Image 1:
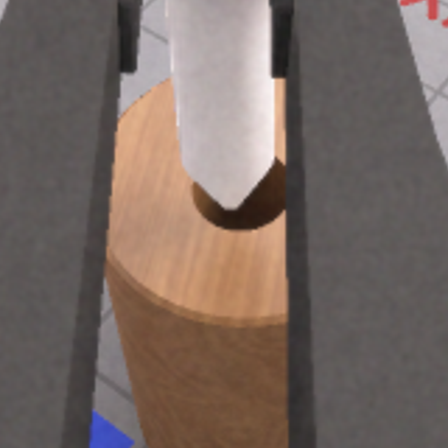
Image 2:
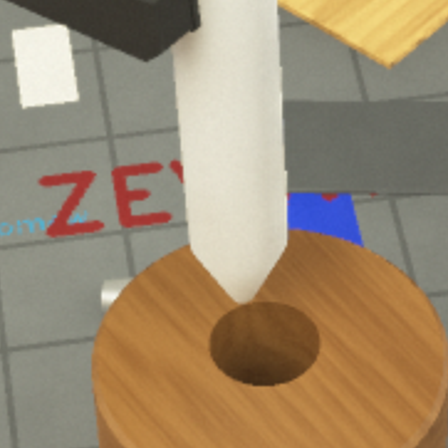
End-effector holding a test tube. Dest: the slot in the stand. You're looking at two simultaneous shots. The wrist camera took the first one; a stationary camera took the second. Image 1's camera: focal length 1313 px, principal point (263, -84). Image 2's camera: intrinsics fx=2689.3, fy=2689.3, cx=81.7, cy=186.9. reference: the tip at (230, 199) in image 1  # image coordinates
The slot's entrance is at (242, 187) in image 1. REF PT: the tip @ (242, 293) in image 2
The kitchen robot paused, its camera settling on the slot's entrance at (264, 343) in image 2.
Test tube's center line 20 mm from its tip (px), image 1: (225, 110)
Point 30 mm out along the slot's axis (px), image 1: (230, 53)
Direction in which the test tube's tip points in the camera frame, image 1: [0.02, 0.72, 0.69]
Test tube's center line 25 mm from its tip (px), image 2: (233, 163)
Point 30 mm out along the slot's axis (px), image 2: (259, 185)
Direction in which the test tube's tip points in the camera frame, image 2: [0.09, 0.68, 0.73]
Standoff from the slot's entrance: 4.7 mm
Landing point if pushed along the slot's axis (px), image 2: (243, 317)
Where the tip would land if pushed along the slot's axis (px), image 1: (232, 218)

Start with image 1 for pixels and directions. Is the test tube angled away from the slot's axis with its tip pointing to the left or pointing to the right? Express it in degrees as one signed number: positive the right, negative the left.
-1

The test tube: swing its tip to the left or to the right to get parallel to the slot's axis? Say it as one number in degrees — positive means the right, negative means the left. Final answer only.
1

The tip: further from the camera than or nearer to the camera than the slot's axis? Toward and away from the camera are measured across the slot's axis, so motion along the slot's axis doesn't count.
Nearer

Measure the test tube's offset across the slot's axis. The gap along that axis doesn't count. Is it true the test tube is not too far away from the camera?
Yes

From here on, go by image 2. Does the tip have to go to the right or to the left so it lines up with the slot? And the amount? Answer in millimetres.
2.6 mm right
